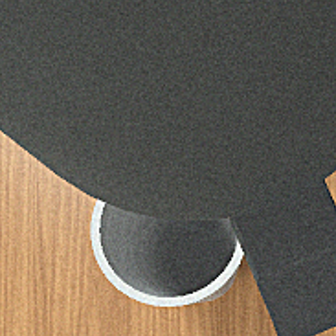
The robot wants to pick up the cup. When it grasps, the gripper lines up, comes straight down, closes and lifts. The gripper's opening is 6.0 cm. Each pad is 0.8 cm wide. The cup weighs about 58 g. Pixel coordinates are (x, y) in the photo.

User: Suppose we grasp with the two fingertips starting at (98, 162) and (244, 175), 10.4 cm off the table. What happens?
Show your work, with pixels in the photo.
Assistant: Way in: clear.
The fingers overlap it by 0.4 cm from their tips.
They meet a corner or a slope.
That's too steep for friction to hold.
Answer: It slips out as the fingers close.
